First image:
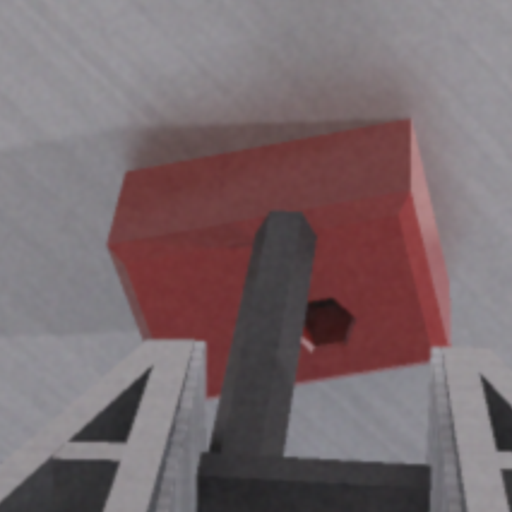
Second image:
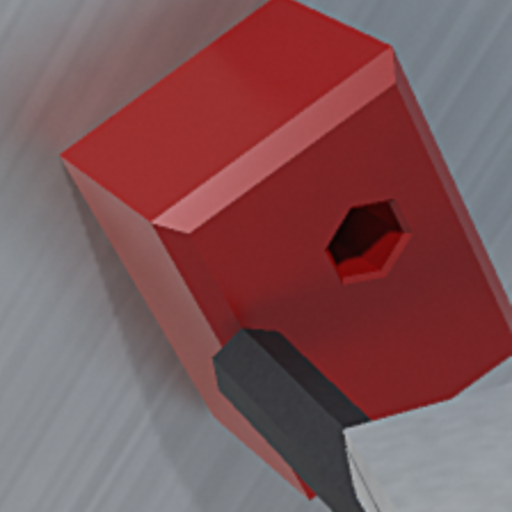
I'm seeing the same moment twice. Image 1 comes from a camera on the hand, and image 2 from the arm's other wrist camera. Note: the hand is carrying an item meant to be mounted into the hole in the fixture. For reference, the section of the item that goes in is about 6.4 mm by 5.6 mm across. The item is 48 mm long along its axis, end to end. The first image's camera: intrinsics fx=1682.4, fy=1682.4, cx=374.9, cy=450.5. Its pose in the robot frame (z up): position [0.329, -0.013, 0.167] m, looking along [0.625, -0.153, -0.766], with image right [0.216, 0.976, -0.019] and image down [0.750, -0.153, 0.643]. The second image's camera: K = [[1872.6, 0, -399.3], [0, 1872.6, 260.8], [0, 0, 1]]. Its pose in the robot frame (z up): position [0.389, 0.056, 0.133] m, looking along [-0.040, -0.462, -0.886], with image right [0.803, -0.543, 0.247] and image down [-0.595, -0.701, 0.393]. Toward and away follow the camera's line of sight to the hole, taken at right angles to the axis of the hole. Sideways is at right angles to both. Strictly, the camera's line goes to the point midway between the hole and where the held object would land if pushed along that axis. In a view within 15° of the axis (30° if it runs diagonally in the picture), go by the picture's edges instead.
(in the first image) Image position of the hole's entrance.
[322, 324]
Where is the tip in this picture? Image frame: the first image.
[286, 233]
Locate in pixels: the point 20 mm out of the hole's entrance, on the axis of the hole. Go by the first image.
[313, 441]
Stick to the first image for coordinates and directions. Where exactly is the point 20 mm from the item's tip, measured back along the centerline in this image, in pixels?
[267, 334]
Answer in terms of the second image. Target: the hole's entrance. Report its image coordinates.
[368, 241]
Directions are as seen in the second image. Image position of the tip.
[245, 358]
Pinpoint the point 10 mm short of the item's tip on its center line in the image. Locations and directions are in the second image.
[311, 425]
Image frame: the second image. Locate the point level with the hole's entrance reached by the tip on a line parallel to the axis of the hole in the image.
[231, 347]
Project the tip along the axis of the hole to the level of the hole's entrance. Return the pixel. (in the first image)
[287, 222]
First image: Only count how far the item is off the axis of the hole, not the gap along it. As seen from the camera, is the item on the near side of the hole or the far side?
near
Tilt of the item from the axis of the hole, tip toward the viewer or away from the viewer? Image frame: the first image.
Away
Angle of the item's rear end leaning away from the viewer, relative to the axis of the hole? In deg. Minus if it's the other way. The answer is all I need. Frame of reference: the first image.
-4
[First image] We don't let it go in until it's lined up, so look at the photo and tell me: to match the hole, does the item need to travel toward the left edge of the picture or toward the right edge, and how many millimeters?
Toward the right edge, 4.6 mm
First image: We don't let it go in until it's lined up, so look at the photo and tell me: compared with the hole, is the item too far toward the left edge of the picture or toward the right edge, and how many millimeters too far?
Toward the left edge, 4.6 mm
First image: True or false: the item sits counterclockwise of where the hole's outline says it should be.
False.
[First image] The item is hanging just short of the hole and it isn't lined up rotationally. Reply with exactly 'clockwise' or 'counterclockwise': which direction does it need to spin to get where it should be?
counterclockwise
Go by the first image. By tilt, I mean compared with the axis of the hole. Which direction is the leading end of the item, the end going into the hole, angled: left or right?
right
